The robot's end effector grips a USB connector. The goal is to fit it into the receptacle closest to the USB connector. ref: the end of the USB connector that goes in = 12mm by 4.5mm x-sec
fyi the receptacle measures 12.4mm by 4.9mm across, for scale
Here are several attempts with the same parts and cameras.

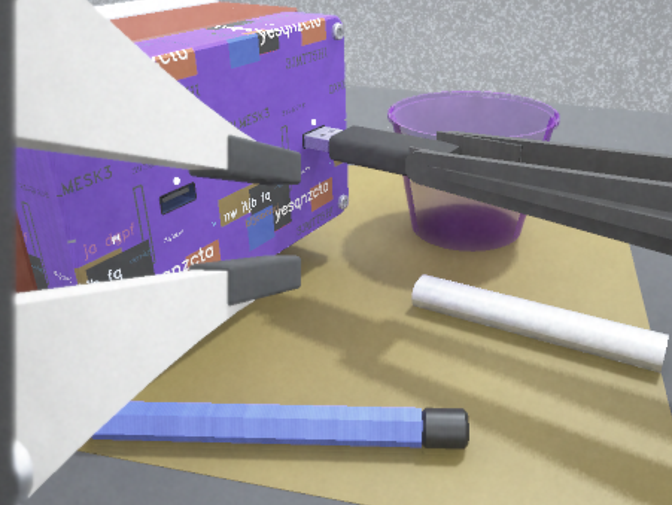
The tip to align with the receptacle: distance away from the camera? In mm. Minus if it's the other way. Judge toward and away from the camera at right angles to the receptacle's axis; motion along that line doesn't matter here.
0.0
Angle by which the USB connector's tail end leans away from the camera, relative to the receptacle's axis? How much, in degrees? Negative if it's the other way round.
0.0
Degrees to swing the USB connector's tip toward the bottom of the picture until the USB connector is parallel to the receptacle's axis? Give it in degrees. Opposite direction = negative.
0.0

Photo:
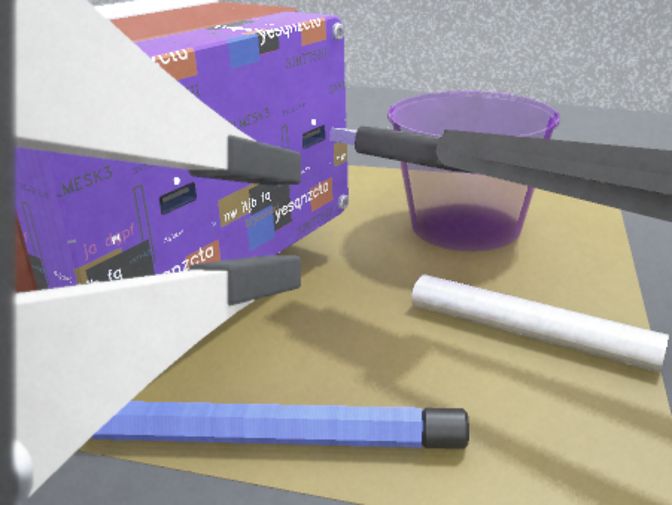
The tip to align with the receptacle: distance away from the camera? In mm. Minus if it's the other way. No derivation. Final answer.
+0.9
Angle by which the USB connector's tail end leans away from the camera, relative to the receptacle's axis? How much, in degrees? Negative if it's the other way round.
-2.3
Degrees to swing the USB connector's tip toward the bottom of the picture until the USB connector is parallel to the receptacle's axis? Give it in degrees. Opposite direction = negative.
-0.6

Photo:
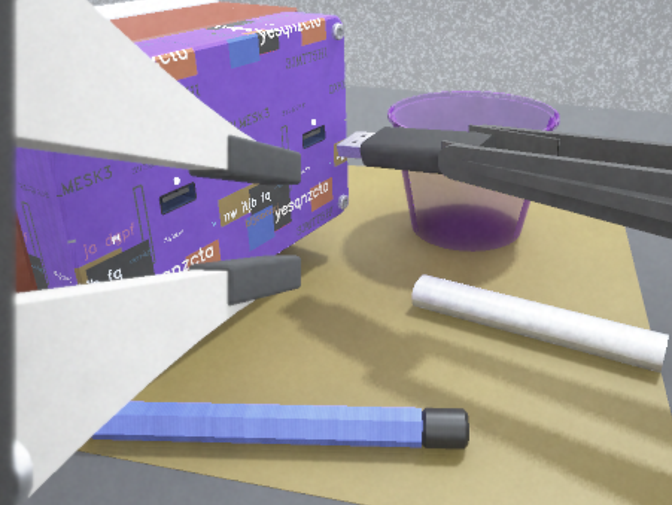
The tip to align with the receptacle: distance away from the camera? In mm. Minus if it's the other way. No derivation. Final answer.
-3.7
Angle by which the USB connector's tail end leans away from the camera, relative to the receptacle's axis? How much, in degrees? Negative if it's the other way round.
-6.8
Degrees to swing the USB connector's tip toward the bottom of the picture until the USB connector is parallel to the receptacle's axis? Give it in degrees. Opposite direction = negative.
-5.0
